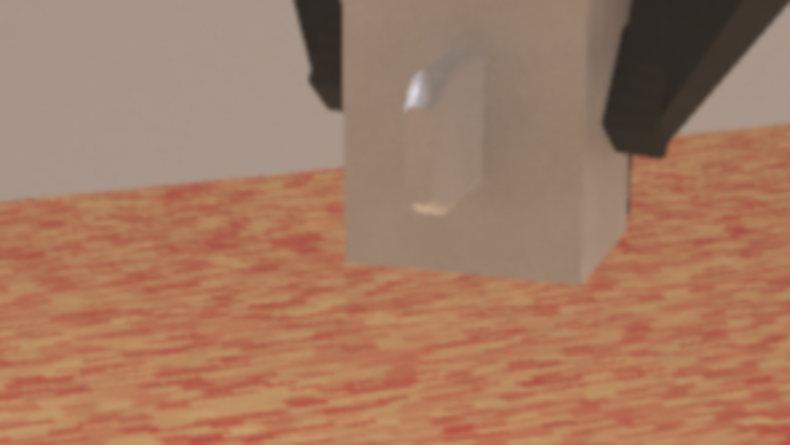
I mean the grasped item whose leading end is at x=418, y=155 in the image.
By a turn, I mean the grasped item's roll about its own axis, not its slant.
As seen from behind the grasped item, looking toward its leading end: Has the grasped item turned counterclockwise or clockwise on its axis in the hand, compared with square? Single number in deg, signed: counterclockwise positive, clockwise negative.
-3.1
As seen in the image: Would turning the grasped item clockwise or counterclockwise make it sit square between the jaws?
clockwise
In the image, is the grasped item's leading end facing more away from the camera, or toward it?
toward
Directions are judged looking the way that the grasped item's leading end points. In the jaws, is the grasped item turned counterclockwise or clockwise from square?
clockwise
